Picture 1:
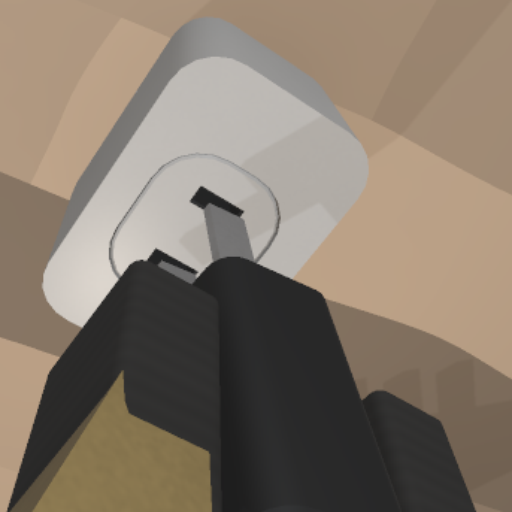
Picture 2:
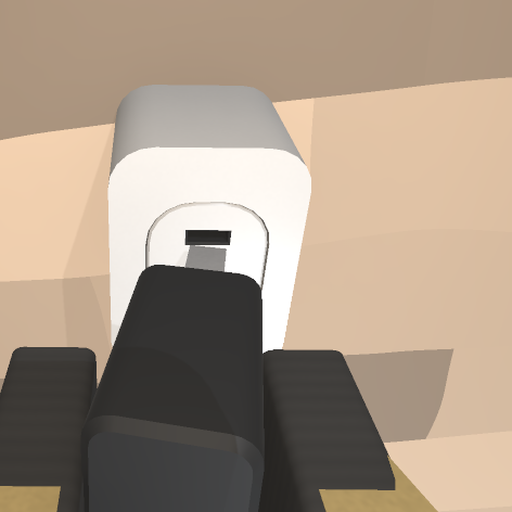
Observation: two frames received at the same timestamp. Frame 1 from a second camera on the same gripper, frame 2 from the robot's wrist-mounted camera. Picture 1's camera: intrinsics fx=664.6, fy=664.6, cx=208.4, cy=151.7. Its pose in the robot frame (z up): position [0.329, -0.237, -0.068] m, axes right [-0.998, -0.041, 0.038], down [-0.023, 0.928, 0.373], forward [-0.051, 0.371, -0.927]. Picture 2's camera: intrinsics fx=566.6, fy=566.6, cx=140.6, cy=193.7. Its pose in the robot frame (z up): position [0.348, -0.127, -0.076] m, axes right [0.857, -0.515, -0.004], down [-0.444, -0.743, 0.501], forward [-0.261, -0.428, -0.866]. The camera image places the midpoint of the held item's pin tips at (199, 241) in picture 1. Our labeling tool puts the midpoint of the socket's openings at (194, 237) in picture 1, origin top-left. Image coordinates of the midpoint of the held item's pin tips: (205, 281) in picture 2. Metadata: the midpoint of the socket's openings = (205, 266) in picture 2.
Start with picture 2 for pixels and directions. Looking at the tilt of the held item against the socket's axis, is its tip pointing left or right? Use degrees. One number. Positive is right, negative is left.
9.1

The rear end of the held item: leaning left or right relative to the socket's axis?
left

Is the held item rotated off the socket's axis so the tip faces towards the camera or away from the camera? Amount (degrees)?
9.1° away

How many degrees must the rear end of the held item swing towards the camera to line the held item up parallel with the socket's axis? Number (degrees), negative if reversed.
-9.1

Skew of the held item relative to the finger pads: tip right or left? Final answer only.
right

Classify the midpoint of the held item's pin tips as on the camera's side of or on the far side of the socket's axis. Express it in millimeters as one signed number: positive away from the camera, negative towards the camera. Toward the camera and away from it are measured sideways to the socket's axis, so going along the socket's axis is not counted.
1.0
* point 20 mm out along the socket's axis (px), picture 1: (196, 314)
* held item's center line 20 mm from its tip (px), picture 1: (216, 347)
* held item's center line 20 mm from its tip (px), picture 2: (194, 351)
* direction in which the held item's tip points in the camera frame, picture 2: [0.19, -0.38, 0.91]
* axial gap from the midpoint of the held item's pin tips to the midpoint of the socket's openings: 2.8 mm
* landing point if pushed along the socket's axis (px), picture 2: (204, 271)
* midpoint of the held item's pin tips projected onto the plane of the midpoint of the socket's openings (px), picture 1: (198, 232)

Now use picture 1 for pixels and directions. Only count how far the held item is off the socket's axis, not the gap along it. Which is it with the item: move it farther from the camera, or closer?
Move it farther from the camera, 0.8 mm.

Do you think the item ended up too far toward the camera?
Yes
